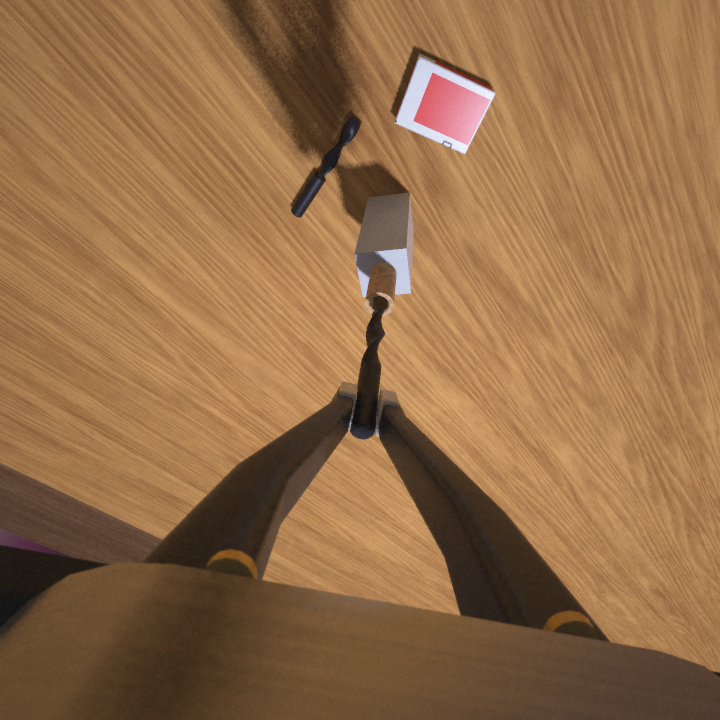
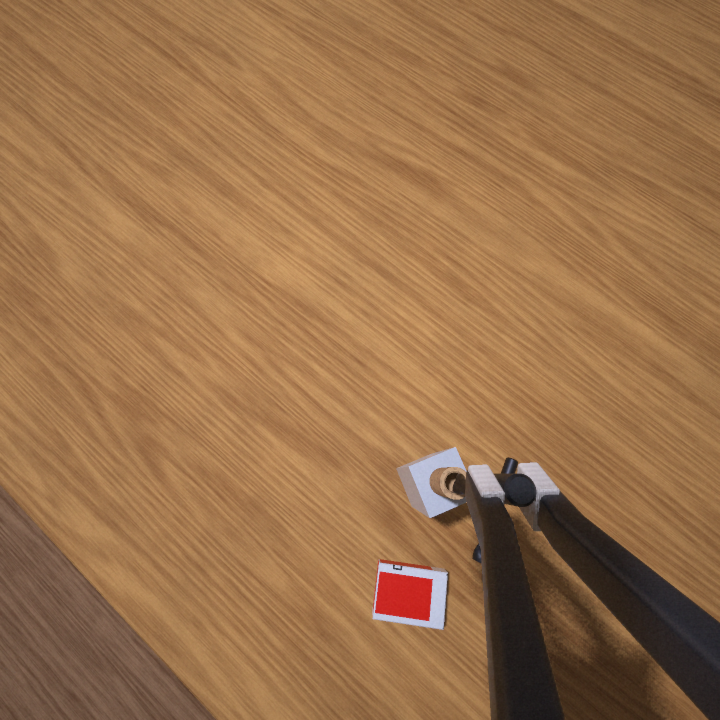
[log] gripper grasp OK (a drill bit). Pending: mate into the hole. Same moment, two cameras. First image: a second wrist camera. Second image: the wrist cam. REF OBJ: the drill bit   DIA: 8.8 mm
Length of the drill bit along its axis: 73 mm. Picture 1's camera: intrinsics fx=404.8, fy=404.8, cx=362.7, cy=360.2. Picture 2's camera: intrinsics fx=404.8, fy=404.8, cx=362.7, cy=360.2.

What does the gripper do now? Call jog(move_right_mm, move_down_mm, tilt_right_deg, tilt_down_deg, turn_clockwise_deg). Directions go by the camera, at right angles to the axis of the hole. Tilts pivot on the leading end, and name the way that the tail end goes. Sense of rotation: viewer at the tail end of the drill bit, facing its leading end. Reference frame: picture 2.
jog(0.1, -0.1, 0, 0, 0)
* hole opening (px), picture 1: (379, 304)
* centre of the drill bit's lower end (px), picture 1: (378, 312)
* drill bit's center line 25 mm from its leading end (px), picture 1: (373, 345)
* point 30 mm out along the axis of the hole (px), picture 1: (373, 343)
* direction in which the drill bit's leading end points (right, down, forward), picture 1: [0.11, -0.68, 0.73]
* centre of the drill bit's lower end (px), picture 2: (458, 483)
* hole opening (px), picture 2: (455, 483)
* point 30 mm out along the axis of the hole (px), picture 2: (473, 484)
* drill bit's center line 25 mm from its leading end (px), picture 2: (473, 485)
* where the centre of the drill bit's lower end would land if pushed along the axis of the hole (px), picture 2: (455, 483)
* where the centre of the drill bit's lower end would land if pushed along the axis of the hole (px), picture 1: (379, 304)
